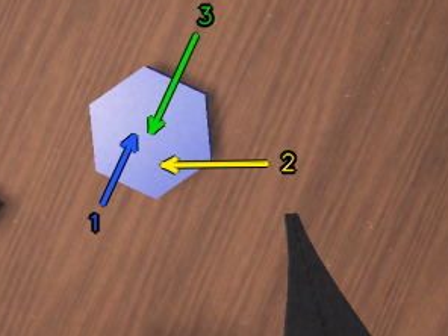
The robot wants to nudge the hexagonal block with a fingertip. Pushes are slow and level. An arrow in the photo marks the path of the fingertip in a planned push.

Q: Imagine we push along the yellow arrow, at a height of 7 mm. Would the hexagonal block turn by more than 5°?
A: Yes
